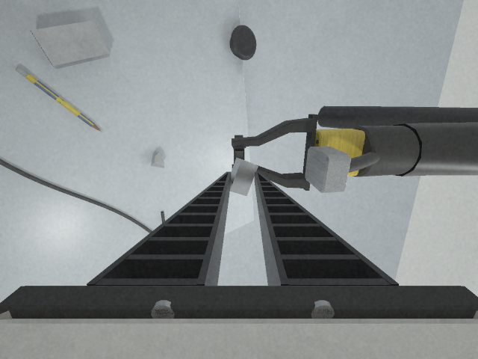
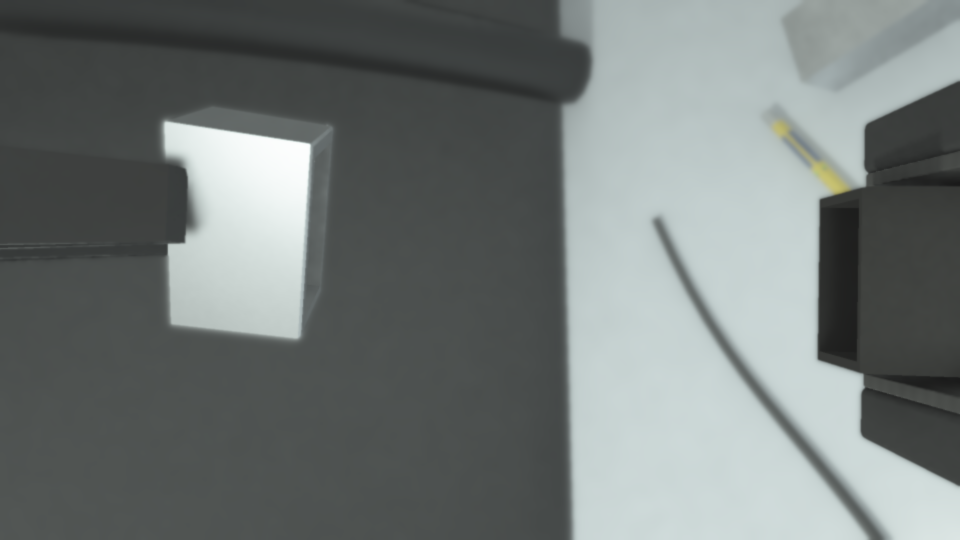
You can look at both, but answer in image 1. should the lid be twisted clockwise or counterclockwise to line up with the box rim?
counterclockwise

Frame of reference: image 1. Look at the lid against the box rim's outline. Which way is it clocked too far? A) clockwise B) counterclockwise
A

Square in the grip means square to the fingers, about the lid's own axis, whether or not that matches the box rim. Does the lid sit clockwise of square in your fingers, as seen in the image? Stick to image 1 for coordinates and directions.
Yes

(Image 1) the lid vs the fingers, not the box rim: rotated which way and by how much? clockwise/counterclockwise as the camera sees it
clockwise, 21°

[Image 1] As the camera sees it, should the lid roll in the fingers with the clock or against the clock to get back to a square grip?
against the clock

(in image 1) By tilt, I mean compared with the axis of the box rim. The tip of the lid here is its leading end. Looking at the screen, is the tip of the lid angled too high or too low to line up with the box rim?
Too low

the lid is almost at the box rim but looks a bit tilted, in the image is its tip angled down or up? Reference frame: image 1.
its tip is angled down.

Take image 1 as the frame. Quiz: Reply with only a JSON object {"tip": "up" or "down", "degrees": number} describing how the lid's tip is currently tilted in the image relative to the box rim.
{"tip": "down", "degrees": 7}

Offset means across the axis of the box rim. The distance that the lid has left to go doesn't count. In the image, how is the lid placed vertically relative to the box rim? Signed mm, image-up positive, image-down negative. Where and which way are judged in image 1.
+5.3 mm

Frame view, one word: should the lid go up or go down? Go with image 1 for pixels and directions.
down

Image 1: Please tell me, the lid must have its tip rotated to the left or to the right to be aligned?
To the right.

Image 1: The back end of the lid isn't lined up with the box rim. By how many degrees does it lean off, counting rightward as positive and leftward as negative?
+14°
